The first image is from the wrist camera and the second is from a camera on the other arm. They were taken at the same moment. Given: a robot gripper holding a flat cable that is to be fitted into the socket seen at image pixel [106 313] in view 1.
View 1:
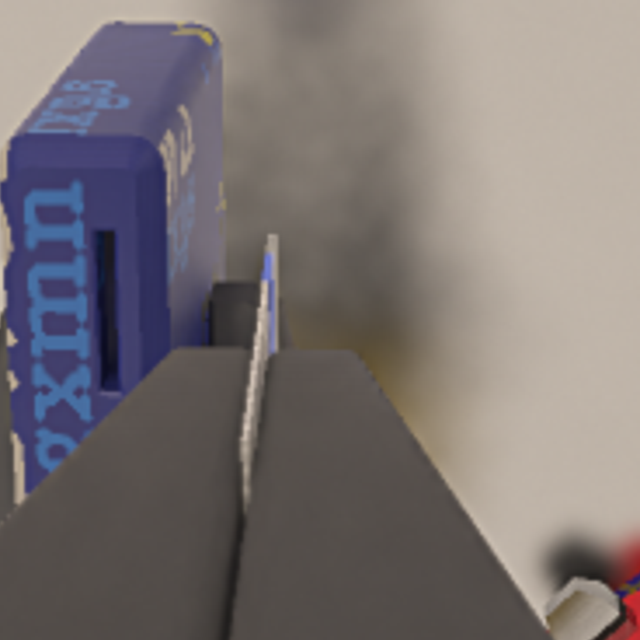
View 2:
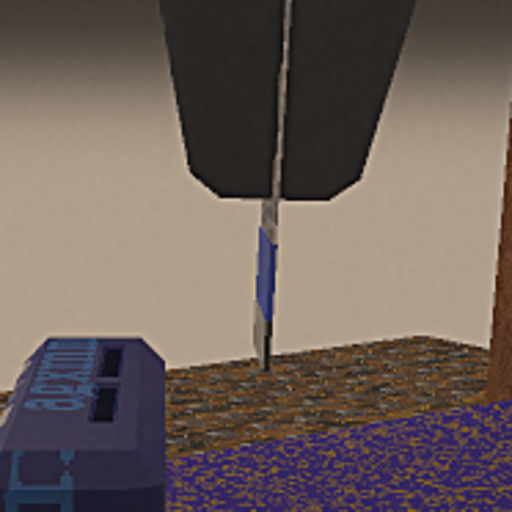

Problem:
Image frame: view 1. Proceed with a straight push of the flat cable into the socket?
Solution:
No. Swing the flat cable's back end 2 deg left, pivoting on its tip. Shift the flat cable 12 mm left and 5 mm farther from the camera. Then slide it straight in.

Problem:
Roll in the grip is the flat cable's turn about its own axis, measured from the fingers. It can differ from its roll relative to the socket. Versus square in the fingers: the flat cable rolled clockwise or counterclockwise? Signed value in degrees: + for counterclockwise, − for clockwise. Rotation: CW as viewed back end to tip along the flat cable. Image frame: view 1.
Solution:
0
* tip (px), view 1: (273, 310)
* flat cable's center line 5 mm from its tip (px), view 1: (270, 335)
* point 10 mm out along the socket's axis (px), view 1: (84, 363)
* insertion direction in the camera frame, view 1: [0.04, -0.34, 0.94]
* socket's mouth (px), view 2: (111, 360)
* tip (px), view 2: (260, 356)
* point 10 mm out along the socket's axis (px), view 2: (110, 238)
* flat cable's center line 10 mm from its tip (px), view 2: (268, 234)
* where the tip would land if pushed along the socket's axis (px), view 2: (260, 359)
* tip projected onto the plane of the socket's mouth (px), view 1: (273, 309)
